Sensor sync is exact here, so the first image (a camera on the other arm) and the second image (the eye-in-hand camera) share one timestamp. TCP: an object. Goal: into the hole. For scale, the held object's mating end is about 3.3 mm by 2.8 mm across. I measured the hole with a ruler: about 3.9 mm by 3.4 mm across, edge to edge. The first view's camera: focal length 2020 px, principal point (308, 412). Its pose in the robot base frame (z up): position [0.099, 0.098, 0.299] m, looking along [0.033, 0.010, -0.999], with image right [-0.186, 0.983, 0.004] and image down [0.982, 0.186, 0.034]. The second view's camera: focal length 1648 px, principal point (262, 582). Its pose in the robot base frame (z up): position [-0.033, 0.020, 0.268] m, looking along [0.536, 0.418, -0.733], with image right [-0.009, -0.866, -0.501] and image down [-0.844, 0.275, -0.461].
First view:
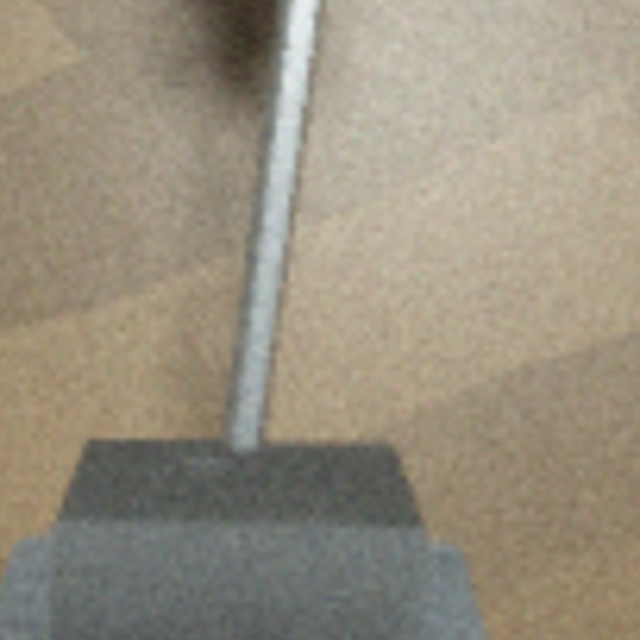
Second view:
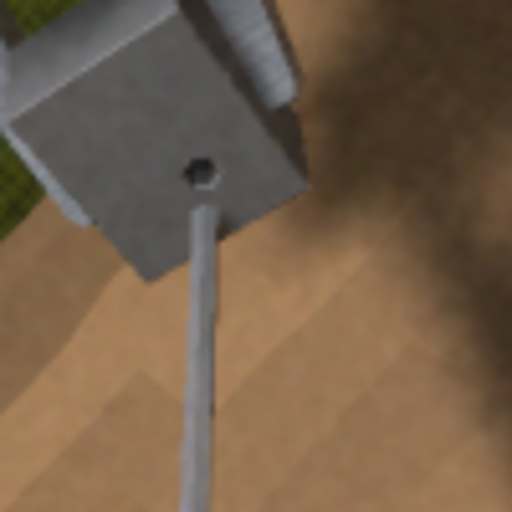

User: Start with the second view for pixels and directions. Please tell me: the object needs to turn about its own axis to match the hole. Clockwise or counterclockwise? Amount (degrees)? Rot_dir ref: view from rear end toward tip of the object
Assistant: Hard to tell from this view: probably between 16° counterclockwise and 64° counterclockwise. A closer look or another angle would help.

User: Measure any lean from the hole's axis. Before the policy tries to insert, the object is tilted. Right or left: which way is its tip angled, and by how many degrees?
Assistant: Right, 4 degrees

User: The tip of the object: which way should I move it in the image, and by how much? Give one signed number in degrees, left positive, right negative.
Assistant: 4°

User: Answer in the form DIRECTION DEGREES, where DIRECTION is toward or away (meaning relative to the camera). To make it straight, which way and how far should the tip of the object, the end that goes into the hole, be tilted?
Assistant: away 5

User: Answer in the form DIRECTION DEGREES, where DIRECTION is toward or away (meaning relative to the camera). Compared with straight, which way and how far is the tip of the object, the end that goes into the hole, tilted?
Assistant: toward 5

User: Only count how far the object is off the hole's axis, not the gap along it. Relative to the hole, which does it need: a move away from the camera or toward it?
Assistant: toward
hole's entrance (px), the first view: (207, 463)
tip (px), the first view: (242, 447)
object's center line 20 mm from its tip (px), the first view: (278, 177)
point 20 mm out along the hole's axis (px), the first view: (211, 183)
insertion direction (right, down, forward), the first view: [-0.03, 0.98, 0.18]
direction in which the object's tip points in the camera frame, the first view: [-0.14, 0.98, 0.14]
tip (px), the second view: (206, 213)
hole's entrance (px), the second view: (201, 174)
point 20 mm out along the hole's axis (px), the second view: (210, 275)
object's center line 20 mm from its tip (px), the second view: (202, 329)
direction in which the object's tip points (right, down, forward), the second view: [0.00, -0.78, 0.63]
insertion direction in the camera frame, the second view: [-0.07, -0.71, 0.70]
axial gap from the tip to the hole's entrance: 0 mm
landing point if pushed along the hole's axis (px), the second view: (206, 212)
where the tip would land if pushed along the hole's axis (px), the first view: (242, 451)
